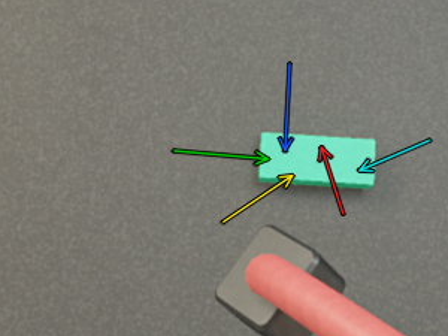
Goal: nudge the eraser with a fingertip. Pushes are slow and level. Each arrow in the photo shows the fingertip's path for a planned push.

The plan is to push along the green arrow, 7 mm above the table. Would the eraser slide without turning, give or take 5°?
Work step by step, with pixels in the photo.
The push goes from (173, 150) to (267, 159).
In the photo, it goes mostly right.
The center of mass is at (316, 161).
The push's line passes through the center of mass.
Pushing right, through the center of mass, slides it with almost no turn.
Answer: Yes.
